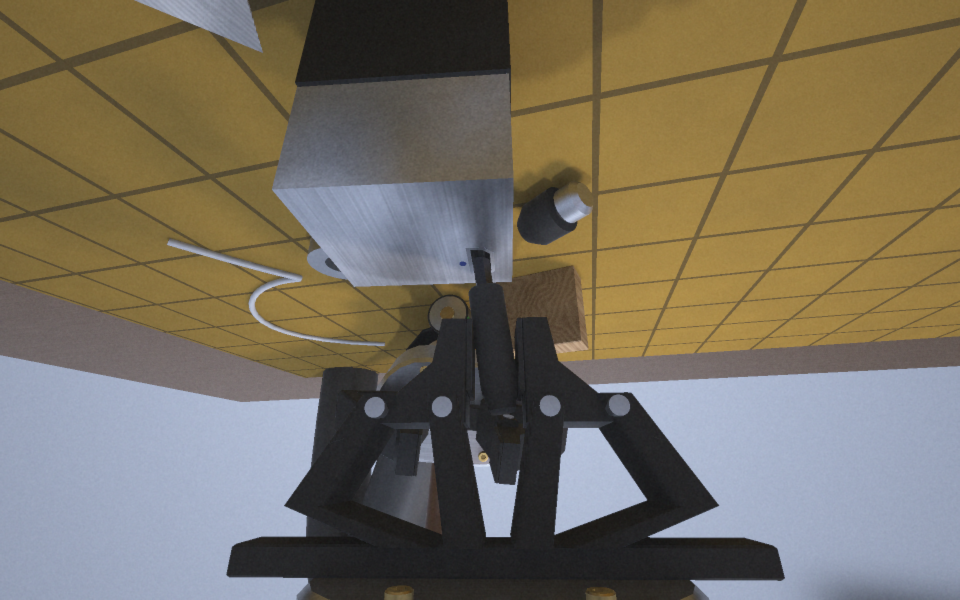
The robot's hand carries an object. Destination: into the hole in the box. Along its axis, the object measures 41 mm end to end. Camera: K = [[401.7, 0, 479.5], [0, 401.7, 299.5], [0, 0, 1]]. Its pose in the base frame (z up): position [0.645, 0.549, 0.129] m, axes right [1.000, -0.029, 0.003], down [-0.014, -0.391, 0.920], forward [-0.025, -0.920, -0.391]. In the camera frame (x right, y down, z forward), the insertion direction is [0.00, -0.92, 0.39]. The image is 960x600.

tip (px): (481, 267)
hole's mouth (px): (481, 262)
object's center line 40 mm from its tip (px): (502, 408)
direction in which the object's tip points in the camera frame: [-0.13, -0.91, 0.40]
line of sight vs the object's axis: 62°
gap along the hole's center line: 1.3 mm
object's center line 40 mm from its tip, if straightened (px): (482, 409)
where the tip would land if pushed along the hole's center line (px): (481, 263)
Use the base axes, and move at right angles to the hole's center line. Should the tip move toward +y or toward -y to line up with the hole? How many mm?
+y, 0.8 mm
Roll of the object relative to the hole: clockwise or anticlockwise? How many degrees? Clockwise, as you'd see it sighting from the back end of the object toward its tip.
clockwise, 2°
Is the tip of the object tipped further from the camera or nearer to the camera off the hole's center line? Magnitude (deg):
further, 1°
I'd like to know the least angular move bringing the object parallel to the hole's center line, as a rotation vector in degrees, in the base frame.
[1, -7, 0]
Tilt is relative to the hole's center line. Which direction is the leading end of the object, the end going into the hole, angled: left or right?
left
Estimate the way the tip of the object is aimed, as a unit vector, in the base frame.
[-0.13, -0.01, -0.99]
